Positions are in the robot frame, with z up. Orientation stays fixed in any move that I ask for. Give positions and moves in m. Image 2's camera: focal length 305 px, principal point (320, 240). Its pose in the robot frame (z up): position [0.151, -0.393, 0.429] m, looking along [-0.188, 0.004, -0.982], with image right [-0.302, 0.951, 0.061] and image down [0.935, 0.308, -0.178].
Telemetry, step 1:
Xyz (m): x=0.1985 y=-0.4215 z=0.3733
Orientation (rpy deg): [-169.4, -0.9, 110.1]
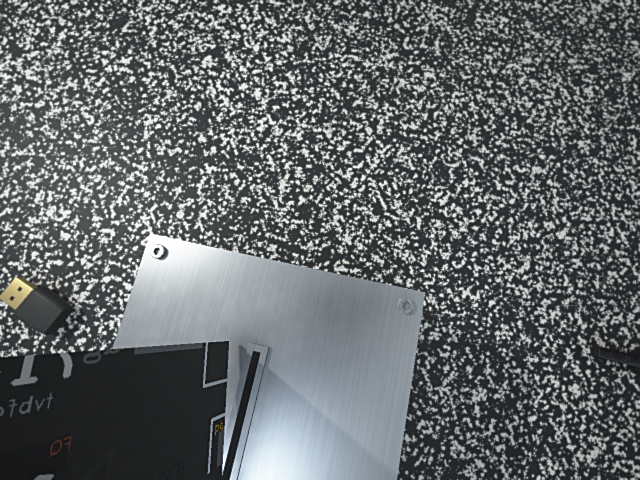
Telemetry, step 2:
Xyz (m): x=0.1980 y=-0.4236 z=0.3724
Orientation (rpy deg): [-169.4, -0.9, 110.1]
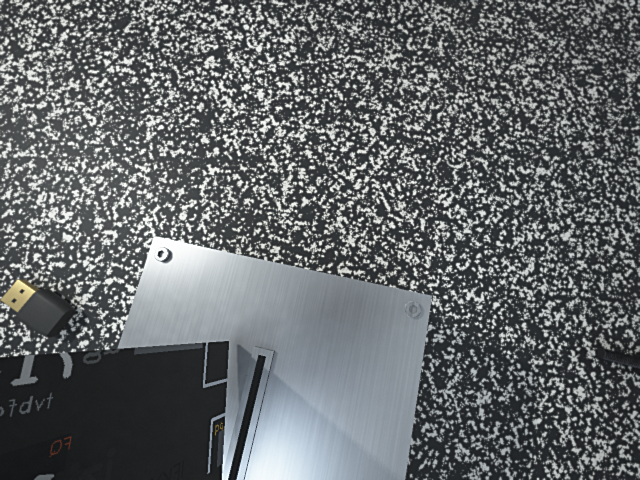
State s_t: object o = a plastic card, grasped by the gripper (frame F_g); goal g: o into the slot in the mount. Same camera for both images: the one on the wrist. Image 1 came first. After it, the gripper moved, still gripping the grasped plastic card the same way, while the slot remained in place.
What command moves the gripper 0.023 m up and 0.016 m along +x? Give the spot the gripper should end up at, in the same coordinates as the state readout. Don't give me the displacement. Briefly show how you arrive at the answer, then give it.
Now at x=0.1980 y=-0.4236 z=0.3724
Move by x=0.0160 y=0.0000 z=0.0230
x: 0.1980 + 0.0160 = 0.2140
y: -0.4236 + 0.0000 = -0.4236
z: 0.3724 + 0.0230 = 0.3954
Answer: x=0.2140 y=-0.4236 z=0.3954
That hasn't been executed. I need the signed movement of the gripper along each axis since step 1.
x=-0.0005 y=-0.0021 z=-0.0009
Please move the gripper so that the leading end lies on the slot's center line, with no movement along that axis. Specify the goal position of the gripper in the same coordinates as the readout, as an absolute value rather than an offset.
x=0.2014 y=-0.4186 z=0.3730
